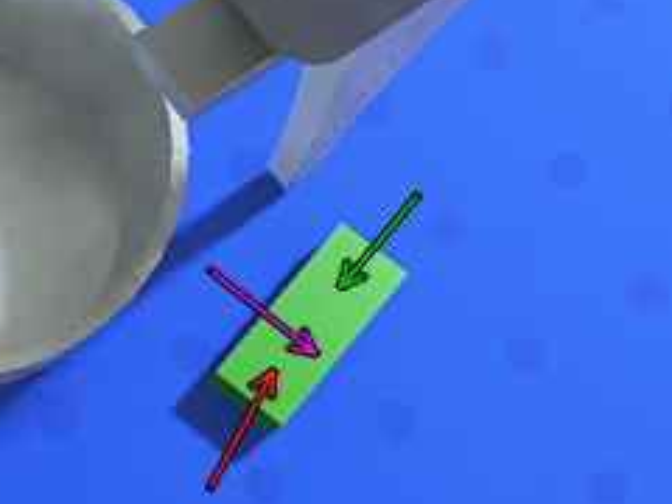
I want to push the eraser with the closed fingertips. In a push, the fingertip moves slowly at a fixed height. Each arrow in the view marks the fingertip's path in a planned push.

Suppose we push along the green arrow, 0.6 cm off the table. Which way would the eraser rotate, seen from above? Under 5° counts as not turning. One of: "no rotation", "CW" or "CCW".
no rotation
